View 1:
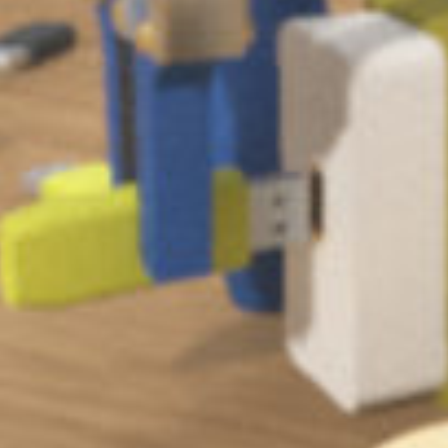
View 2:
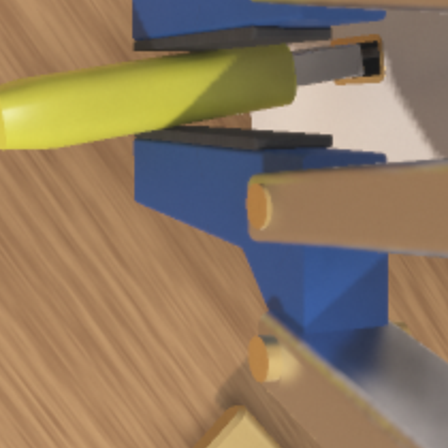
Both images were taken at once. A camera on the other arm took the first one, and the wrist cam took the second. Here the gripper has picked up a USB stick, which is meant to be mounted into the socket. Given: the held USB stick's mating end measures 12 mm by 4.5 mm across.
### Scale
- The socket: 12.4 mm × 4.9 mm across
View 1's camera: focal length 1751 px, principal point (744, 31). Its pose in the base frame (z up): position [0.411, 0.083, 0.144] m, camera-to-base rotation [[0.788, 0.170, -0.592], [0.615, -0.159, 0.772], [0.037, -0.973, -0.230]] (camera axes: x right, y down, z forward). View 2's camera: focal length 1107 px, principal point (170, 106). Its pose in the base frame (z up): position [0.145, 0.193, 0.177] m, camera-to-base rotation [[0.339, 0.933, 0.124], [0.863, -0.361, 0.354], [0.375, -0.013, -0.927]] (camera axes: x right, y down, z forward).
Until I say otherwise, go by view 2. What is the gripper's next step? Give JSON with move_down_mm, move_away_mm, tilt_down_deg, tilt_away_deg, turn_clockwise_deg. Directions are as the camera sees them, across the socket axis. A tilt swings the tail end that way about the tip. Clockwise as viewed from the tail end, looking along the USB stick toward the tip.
{"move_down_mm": 0.2, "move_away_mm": 0.0, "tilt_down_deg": -5, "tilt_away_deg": 0, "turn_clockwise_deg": -1}
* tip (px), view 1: (303, 204)
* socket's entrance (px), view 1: (317, 202)
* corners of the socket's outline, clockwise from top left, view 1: (311, 165), (322, 173), (323, 239), (313, 230)
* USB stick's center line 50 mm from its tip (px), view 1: (18, 261)
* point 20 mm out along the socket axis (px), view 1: (208, 220)
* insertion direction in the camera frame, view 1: [0.81, -0.10, 0.57]
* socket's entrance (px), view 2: (356, 60)
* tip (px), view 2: (340, 60)
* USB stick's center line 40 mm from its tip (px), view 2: (78, 105)
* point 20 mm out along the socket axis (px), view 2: (231, 69)
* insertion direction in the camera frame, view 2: [0.92, -0.08, 0.37]
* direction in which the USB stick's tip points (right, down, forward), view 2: [0.91, -0.16, 0.37]
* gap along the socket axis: 2.6 mm
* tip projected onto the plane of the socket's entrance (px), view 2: (356, 59)
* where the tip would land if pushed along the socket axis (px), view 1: (317, 202)
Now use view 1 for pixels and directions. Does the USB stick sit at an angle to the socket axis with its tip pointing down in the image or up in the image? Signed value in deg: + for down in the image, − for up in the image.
-2
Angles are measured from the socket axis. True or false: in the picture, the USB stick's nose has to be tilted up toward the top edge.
False
